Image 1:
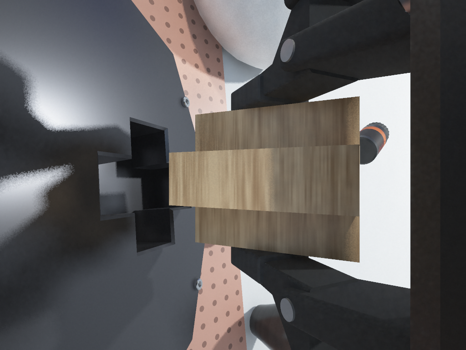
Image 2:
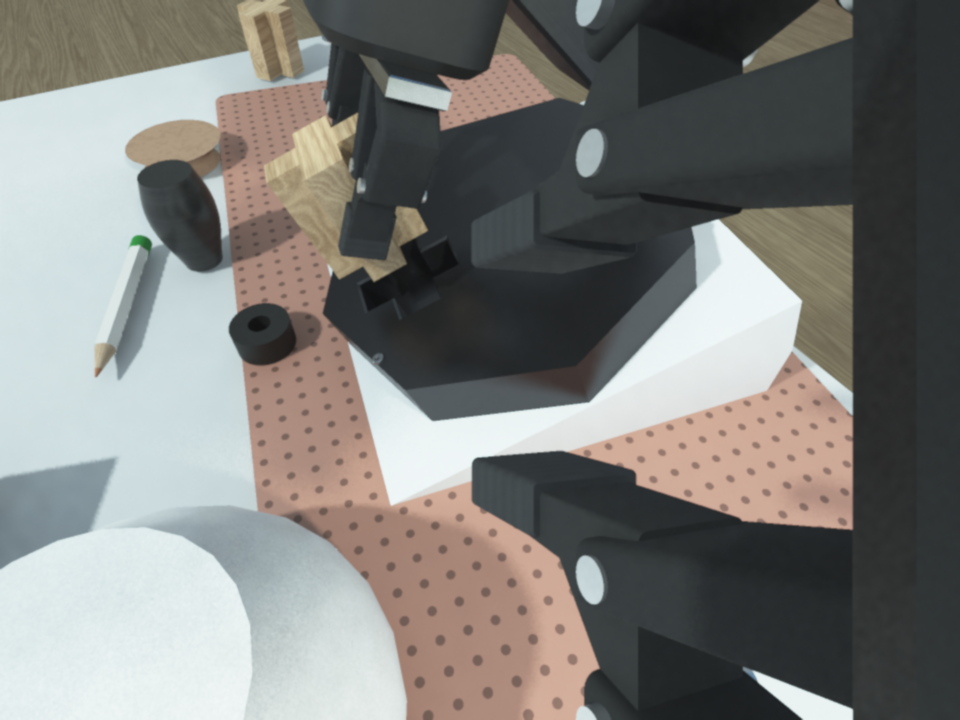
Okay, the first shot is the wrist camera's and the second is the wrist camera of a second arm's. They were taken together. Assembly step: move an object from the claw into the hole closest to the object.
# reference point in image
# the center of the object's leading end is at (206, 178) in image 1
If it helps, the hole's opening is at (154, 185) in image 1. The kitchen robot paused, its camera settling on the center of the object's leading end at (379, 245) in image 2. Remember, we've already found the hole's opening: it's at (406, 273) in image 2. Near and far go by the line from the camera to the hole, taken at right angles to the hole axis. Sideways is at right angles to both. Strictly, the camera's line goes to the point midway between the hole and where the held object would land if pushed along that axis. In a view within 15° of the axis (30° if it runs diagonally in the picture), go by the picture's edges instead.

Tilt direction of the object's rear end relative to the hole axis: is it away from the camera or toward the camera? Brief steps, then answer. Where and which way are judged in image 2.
Leading end at (379, 245)
30 mm back along its center line: (342, 186)
If it were straight, that would be at (343, 191)
The difference has a component of 4.5 px away from the camera
At about 1.48 px/mm, that's 4.5 / 1.48 = 3.0 mm
Its rear end leans asin(3.0 / 30) = 6° that way, so its leading end points toward the camera
So: away
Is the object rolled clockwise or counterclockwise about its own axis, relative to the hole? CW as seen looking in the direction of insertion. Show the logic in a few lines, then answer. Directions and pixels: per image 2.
Across its leading end, its midline runs from (336, 269) to (423, 221)
Matched to the hole, that would run from (336, 268) to (423, 222)
So it's rolled about 2° counterclockwise
So: counterclockwise
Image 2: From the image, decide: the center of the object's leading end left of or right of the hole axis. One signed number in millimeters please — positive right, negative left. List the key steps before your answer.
Leading end at (379, 245), hole at (406, 273)
Gap along the axis ≈ 20.8 mm
Pushed straight in, it lands at (401, 277)
Its miss has a component of 7.0 px left
Scale that way ≈ 2.26 px/mm
Offset = 7.0 / 2.26 = 3.1 mm
So: -3.1
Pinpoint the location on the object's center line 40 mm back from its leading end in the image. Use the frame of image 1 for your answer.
(328, 178)
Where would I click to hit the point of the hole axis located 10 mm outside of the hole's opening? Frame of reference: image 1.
(176, 182)
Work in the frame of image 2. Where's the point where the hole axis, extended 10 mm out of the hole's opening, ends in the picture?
(397, 258)
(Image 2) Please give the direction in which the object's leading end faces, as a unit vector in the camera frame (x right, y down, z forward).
[0.35, 0.60, 0.71]
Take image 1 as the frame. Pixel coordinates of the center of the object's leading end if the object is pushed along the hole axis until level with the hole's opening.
(159, 183)
